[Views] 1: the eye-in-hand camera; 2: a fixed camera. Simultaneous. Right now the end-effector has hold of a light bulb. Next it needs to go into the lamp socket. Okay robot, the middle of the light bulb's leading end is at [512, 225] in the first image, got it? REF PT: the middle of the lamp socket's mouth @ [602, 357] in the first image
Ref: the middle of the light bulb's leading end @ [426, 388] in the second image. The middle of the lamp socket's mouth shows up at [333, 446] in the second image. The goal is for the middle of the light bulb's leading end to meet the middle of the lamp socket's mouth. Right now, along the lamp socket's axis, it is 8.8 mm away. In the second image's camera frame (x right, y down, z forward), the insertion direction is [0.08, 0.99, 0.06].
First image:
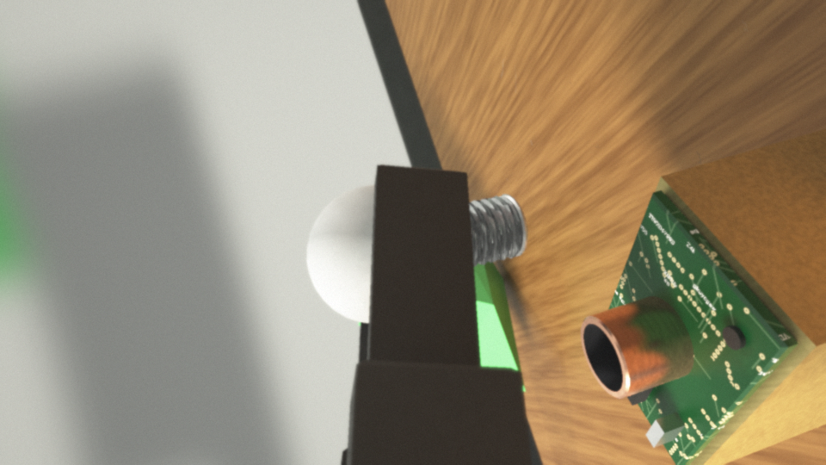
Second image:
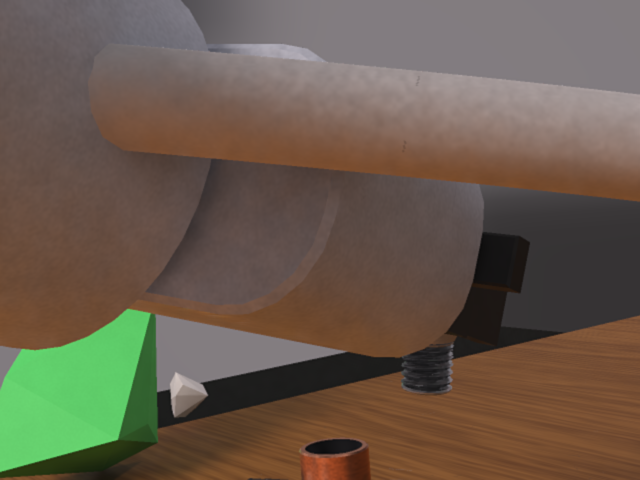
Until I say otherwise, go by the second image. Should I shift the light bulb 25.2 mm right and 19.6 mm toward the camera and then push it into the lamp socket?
No. That move goes the wrong way. Tilt the light bulb's tail end 7° left and 4° away from the camera, pivoting on its leading end. Move the light bulb 25.2 mm left and 19.6 mm toward the camera. Then push it straight in.
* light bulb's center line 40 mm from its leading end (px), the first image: [331, 263]
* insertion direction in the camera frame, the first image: [0.95, -0.27, 0.17]
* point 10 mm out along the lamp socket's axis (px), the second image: [330, 407]
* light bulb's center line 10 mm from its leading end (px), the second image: [427, 352]
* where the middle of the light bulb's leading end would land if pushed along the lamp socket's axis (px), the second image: [428, 420]
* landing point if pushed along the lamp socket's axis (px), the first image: [550, 214]
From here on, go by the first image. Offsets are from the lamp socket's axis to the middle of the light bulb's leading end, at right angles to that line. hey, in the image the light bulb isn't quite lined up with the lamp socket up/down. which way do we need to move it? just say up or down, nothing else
down
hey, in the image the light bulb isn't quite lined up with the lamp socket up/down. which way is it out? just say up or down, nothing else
up
